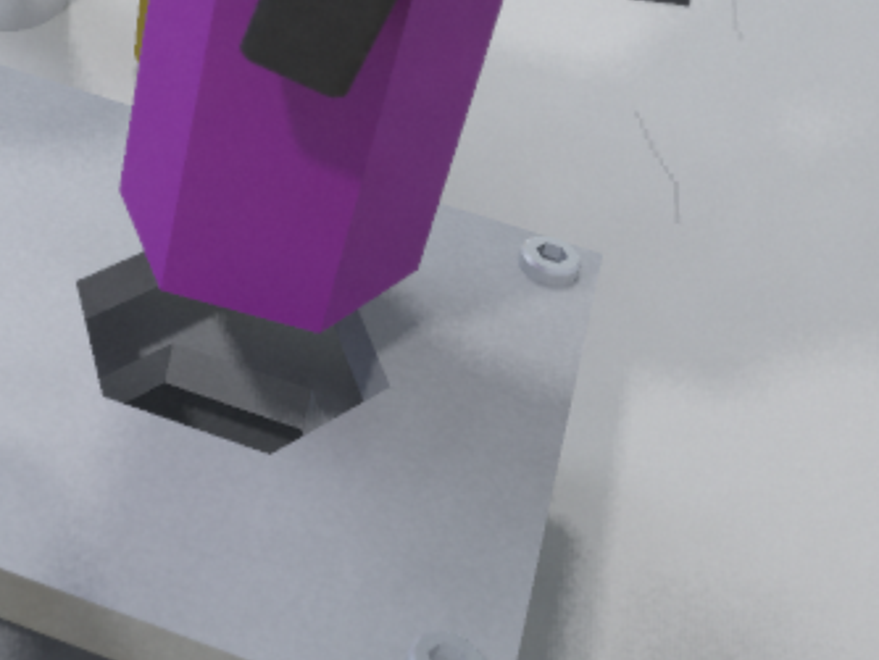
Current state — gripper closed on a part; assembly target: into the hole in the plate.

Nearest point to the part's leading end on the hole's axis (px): (246, 261)
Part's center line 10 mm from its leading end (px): (286, 146)
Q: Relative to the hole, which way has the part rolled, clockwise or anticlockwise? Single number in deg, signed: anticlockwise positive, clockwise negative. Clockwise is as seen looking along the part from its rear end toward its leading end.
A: 5
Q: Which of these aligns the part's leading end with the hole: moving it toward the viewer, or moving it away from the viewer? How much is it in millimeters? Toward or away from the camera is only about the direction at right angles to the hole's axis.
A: Toward, 6 mm
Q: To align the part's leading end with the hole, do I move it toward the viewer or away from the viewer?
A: Toward
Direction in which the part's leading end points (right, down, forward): [-0.14, 0.76, 0.64]
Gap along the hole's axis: 9 mm
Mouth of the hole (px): (230, 333)
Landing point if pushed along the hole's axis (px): (250, 300)
